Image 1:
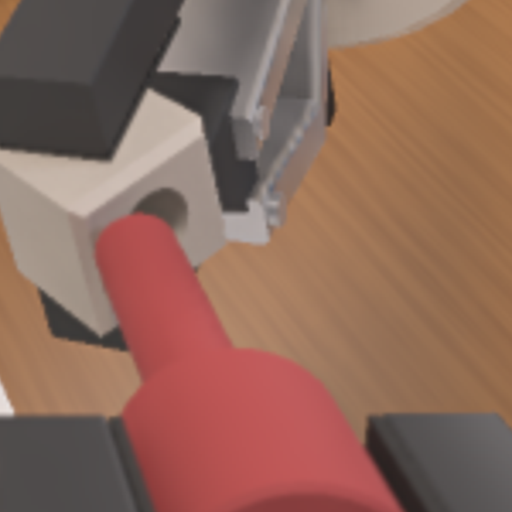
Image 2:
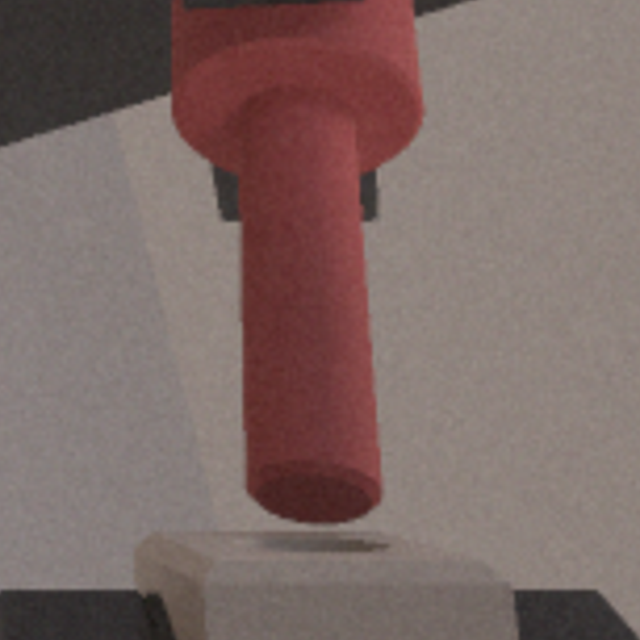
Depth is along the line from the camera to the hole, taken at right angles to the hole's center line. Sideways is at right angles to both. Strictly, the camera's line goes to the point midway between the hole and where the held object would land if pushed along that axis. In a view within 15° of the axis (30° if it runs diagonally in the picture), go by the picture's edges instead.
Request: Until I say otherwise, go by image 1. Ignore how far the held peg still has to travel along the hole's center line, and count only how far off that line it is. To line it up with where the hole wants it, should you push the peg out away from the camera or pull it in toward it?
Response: Push out
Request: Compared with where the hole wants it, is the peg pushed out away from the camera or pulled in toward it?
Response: Pulled in
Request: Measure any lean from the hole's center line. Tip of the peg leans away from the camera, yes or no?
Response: Yes
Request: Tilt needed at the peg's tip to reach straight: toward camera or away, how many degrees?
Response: Toward, 24°
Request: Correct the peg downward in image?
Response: No
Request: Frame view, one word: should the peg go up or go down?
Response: up
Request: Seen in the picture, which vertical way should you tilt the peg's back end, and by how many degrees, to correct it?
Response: Up, 17°
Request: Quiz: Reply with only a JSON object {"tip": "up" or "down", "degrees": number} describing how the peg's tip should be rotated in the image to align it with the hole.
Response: {"tip": "down", "degrees": 17}
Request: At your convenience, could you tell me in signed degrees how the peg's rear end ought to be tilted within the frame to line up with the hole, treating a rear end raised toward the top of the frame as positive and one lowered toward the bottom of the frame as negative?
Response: +17°
